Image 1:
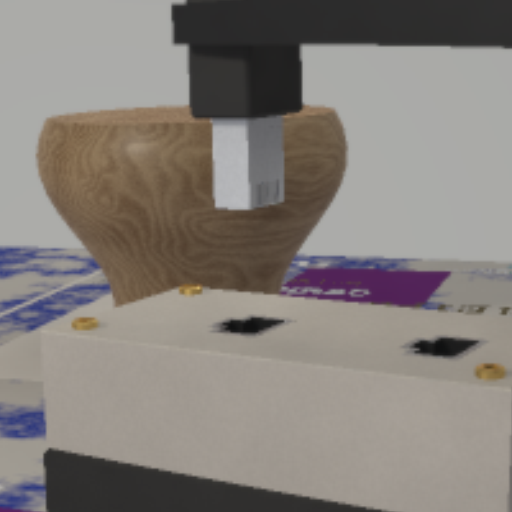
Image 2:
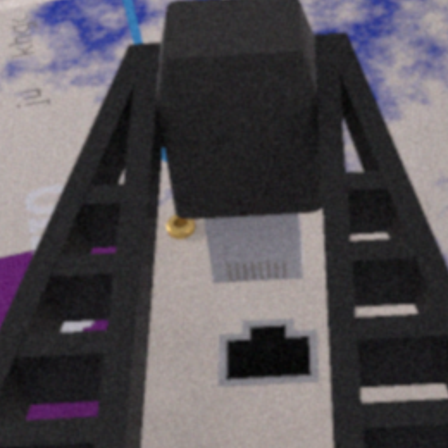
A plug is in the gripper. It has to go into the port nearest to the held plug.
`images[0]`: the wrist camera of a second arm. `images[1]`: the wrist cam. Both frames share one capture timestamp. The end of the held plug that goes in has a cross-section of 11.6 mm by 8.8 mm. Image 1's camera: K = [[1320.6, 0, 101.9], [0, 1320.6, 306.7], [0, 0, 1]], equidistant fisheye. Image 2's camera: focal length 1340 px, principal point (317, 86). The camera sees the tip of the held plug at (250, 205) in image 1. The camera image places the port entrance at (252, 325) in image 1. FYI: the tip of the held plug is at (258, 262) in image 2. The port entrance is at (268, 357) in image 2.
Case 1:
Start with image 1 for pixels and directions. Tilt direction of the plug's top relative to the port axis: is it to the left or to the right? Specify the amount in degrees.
0.0°

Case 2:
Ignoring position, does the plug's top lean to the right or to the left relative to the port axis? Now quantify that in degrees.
0.0°

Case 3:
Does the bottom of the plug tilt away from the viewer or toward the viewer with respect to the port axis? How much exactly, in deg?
0.0°

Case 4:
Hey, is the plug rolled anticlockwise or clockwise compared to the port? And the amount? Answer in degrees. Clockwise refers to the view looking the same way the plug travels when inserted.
0.0°
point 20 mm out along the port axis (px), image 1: (249, 208)
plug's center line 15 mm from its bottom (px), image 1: (247, 115)
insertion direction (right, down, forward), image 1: [0.04, 0.98, 0.20]
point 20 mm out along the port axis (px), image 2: (258, 264)
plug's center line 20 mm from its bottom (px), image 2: (246, 154)
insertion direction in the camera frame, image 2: [0.04, 0.74, 0.67]
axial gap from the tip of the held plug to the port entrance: 20.5 mm
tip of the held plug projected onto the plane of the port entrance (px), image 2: (268, 358)
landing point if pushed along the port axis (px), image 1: (253, 325)

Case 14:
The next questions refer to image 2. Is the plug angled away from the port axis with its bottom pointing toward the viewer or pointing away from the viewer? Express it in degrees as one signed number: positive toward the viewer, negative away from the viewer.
0.0
